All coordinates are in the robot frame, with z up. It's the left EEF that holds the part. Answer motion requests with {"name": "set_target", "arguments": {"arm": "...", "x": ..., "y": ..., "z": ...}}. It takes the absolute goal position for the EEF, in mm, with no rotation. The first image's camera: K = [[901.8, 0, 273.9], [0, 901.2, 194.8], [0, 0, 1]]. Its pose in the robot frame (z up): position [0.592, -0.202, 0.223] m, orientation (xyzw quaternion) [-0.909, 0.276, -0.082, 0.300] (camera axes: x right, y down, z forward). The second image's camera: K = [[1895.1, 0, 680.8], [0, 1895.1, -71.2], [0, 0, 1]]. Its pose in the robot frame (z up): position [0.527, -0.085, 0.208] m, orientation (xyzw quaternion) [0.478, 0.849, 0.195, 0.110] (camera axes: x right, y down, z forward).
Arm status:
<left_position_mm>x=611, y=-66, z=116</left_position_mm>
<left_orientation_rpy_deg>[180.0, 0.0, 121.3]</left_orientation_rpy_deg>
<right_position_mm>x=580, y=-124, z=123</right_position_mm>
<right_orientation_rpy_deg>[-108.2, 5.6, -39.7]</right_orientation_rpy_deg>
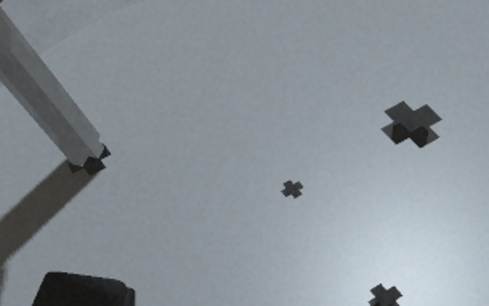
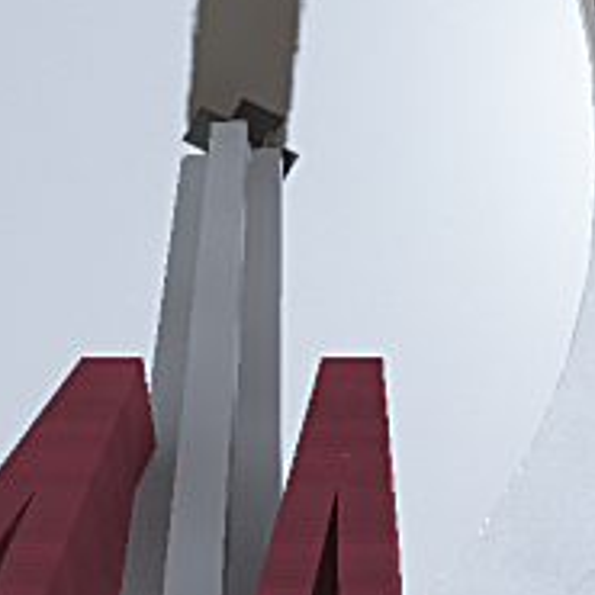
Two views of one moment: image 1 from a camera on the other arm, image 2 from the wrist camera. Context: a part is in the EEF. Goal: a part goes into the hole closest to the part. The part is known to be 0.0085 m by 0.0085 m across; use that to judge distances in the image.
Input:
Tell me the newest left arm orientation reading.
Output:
[180.0, 0.0, 121.3]

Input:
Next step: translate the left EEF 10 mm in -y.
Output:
{"name": "set_target", "arguments": {"arm": "left", "x": 611, "y": -76, "z": 116}}

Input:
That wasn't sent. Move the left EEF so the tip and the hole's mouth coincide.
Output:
{"name": "set_target", "arguments": {"arm": "left", "x": 611, "y": -66, "z": 113}}
